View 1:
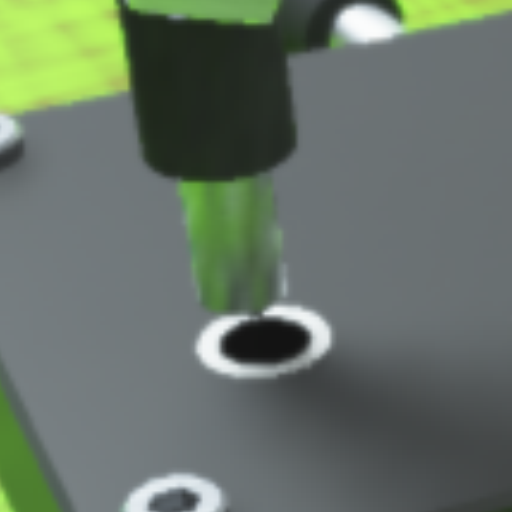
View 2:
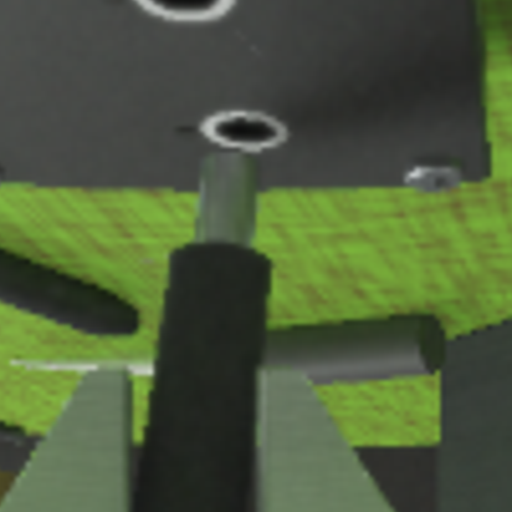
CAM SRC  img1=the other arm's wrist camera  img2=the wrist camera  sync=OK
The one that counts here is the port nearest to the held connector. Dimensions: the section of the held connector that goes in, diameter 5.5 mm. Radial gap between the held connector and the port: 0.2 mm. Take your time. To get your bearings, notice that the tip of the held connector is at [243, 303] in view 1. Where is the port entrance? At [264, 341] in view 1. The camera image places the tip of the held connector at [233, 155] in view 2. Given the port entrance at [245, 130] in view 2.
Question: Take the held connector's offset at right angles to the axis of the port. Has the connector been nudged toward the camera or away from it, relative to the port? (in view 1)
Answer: Away from it

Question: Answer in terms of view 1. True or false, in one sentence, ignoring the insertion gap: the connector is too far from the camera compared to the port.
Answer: True, it is too far from the camera.
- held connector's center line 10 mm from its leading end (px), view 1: [222, 160]
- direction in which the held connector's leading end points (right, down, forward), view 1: [-0.01, 0.79, 0.61]
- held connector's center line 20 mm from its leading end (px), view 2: [210, 349]
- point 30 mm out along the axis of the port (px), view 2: [212, 428]
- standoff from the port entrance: 2.4 mm
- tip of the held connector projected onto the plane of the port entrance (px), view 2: [235, 133]
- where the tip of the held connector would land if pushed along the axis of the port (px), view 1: [249, 336]

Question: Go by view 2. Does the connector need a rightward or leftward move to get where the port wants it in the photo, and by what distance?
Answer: Rightward, 0.9 mm
